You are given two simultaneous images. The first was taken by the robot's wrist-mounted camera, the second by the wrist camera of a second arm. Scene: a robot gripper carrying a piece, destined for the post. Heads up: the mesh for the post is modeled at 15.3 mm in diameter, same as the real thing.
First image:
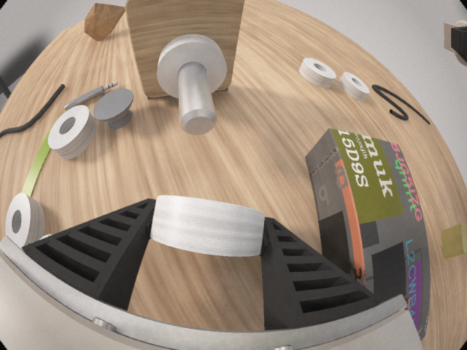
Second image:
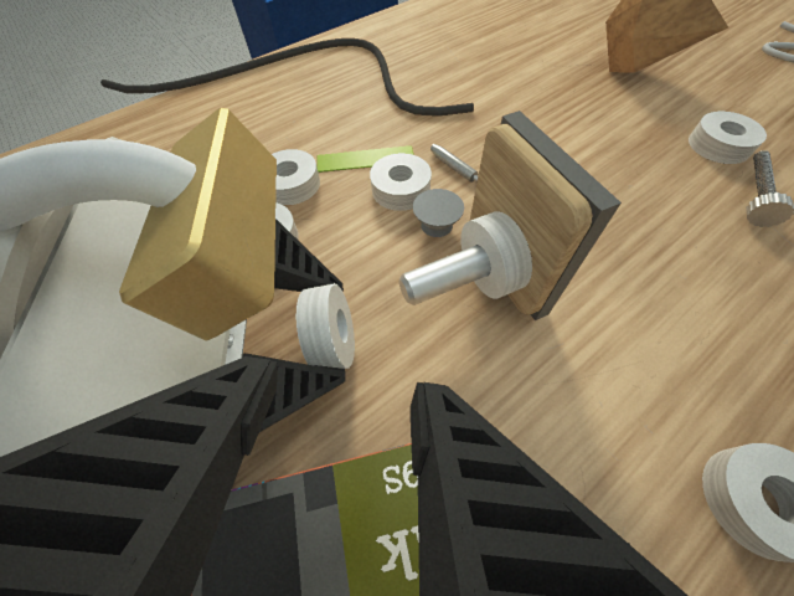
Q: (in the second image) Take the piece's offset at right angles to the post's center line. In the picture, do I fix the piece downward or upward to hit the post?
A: Fix it upward in the picture.
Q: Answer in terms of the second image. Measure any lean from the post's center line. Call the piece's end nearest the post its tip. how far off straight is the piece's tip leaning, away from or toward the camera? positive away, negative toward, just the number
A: -18°
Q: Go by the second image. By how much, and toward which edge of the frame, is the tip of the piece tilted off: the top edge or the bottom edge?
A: 12° toward the bottom edge
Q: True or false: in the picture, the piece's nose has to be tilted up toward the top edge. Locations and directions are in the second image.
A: True
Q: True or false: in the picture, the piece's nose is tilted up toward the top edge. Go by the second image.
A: False
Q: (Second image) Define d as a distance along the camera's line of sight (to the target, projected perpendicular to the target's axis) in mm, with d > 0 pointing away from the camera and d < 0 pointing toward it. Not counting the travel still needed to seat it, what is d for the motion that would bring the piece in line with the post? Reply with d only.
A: -7.5
